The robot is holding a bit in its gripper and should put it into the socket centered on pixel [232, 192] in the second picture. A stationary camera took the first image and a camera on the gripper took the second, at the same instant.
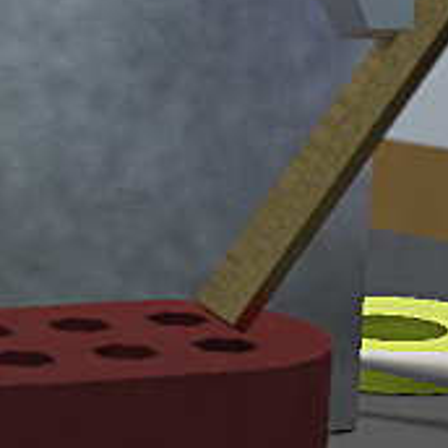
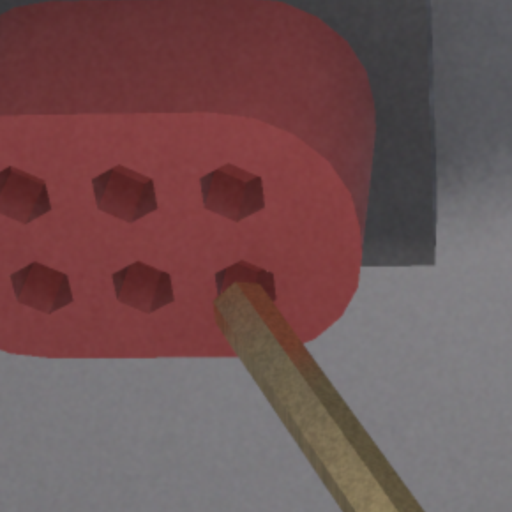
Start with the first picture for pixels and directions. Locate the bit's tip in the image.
(219, 318)

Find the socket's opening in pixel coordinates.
(177, 319)

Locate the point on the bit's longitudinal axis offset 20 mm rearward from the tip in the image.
(352, 129)

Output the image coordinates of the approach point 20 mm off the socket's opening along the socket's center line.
(185, 101)

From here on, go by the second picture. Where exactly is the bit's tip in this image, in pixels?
(235, 301)

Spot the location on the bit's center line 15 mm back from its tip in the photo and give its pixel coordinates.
(312, 411)

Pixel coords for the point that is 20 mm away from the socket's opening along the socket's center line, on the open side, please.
(195, 341)

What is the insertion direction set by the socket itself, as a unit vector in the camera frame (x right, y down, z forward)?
[0.05, -0.60, 0.80]

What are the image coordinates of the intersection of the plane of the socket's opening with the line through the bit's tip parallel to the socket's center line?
(239, 284)

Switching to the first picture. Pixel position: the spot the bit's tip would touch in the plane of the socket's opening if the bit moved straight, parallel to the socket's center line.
(218, 345)

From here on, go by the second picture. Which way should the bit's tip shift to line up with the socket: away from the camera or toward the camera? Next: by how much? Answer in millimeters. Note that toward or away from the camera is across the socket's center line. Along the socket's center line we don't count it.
Toward, 10 mm

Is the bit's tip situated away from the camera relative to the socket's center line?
Yes

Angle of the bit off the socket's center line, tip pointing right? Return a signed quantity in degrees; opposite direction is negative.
-33

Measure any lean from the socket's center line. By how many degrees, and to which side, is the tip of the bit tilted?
33° to the left

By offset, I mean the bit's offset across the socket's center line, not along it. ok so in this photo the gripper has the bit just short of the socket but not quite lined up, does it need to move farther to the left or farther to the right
farther to the left
